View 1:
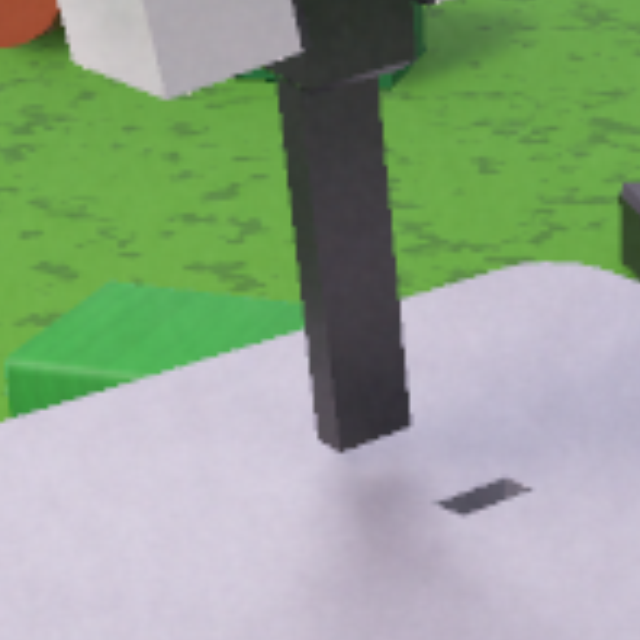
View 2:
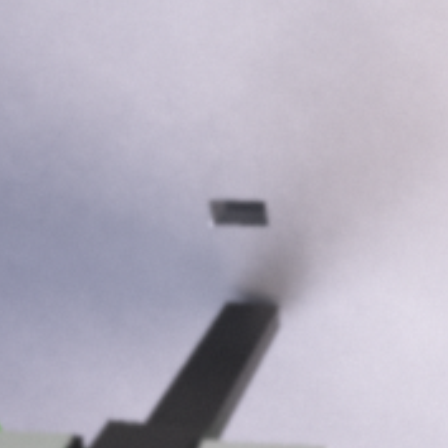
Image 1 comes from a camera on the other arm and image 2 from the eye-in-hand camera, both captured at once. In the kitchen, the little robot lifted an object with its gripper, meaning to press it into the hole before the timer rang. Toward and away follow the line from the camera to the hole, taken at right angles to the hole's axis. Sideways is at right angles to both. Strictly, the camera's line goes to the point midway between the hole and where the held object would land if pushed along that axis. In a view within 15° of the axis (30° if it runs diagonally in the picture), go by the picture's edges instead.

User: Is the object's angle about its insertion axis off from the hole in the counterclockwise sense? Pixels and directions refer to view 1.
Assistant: No.
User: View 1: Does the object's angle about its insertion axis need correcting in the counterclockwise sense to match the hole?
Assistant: Yes.
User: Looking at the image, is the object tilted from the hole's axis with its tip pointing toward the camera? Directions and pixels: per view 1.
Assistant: no
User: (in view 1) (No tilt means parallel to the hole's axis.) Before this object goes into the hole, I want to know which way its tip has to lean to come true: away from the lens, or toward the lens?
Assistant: Toward the lens
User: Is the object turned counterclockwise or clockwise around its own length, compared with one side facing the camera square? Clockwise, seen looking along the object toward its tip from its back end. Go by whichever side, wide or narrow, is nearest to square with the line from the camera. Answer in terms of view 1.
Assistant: counterclockwise
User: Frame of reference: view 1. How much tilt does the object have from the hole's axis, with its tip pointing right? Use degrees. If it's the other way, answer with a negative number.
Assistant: 1
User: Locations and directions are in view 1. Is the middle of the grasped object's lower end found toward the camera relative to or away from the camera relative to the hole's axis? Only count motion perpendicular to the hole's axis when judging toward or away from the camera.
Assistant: away
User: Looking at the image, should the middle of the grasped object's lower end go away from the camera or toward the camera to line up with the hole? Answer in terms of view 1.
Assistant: toward
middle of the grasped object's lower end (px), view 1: (364, 433)
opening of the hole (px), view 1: (483, 495)
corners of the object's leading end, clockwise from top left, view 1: (317, 439), (389, 413), (411, 426), (340, 453)
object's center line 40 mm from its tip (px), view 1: (320, 14)
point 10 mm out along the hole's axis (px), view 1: (477, 392)
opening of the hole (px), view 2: (238, 213)
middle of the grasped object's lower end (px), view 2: (253, 314)
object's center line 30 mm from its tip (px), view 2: (181, 432)
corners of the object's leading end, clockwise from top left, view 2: (226, 301), (279, 305), (280, 327), (227, 322)
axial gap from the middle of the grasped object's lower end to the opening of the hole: 1.8 mm
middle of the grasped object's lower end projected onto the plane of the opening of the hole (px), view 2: (257, 308)
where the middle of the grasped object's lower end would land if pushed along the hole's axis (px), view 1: (366, 451)
